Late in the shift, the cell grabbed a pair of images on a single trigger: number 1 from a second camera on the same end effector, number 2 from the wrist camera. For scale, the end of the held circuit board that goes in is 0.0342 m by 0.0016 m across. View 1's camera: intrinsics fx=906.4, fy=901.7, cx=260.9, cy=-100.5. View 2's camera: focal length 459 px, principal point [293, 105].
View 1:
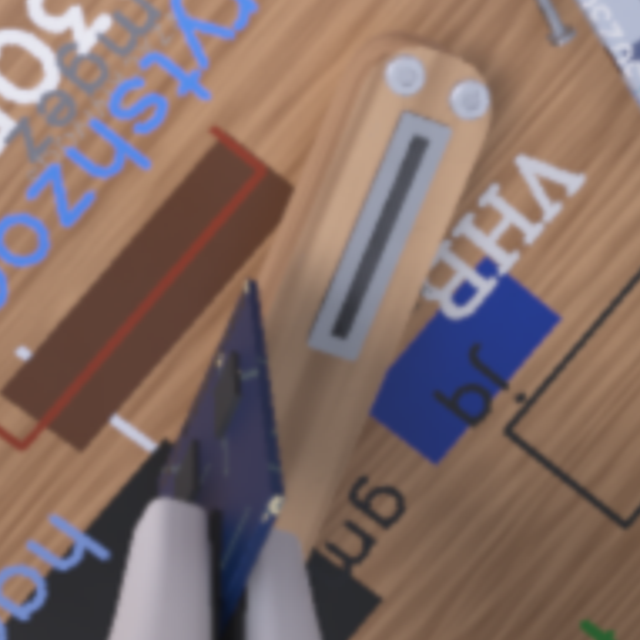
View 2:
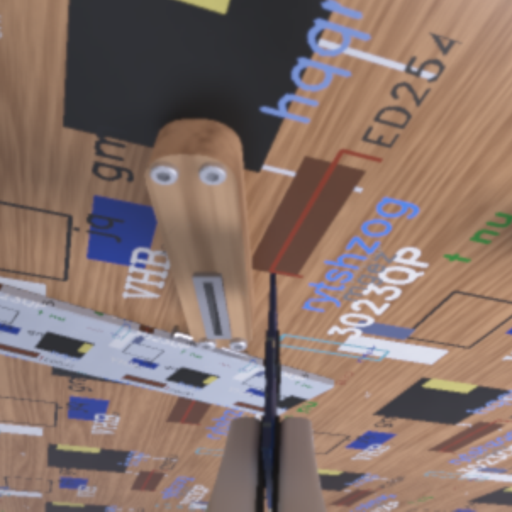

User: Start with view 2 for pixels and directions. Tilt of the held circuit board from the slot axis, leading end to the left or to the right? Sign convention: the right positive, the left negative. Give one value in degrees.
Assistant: 1
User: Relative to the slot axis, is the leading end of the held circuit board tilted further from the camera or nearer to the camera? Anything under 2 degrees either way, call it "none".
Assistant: further
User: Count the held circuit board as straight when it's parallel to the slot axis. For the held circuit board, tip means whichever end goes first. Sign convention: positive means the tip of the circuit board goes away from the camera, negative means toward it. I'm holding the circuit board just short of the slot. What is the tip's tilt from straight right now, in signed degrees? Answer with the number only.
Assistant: 6
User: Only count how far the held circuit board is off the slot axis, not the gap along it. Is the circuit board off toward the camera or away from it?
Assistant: toward
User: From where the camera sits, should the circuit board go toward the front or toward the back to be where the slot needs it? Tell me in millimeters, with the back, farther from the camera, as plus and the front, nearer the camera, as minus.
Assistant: +26 mm
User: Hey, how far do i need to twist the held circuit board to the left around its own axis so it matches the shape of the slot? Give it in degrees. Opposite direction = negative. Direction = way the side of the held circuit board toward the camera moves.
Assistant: -1
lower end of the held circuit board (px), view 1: [208, 379]
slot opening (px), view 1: [379, 237]
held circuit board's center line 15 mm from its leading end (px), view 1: [210, 460]
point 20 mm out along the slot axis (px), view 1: [415, 302]
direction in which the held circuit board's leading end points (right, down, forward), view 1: [-0.08, -0.17, 0.98]
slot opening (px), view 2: [213, 310]
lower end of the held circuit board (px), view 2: [274, 311]
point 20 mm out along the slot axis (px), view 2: [204, 377]
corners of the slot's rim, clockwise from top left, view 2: [202, 281], [212, 282], [222, 335], [214, 335]
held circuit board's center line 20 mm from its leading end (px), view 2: [272, 389]
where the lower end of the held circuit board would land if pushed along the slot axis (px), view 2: [275, 271]
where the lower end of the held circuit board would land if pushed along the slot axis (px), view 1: [203, 333]
